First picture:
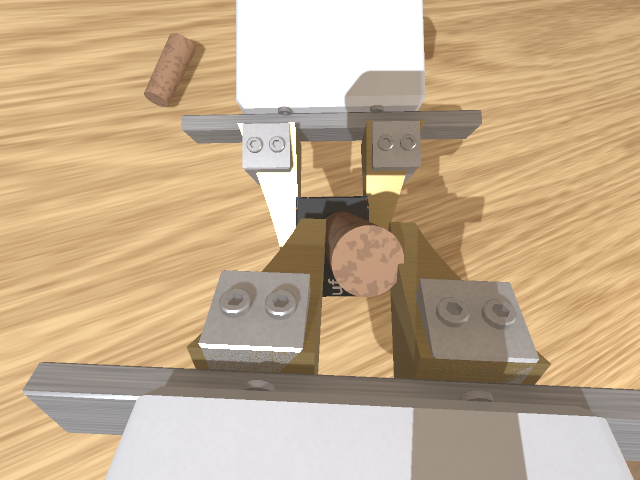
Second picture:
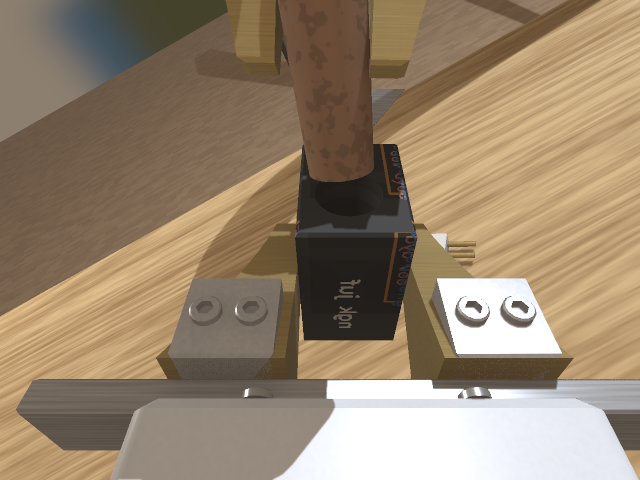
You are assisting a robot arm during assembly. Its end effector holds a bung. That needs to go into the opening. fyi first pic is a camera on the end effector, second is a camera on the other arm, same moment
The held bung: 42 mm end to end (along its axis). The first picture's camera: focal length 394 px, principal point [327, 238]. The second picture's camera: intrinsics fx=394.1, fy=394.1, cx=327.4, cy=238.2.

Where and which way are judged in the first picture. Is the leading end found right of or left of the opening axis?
right
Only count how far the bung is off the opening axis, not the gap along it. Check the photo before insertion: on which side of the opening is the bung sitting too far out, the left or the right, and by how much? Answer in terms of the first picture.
The right, 2 mm
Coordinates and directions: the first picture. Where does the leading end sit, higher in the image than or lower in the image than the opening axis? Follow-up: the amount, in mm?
0 mm
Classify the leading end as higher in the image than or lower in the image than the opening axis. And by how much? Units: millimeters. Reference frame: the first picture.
0 mm
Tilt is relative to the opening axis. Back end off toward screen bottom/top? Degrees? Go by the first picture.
Toward screen bottom, 16°
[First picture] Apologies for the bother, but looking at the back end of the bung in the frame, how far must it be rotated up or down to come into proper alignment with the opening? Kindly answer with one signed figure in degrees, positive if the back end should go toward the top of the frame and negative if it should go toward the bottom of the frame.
+16°
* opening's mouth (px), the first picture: [335, 234]
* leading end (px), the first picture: [341, 233]
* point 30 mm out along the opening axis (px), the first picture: [336, 220]
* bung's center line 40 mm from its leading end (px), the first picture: [366, 259]
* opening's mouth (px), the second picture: [348, 192]
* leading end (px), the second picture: [341, 169]
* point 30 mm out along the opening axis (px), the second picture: [355, 62]
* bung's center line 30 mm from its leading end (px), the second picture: [324, 15]
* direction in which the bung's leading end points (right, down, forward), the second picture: [0.12, 0.86, 0.49]
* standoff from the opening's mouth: 6 mm
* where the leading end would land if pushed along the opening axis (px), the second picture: [340, 191]
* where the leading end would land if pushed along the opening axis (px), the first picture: [341, 235]
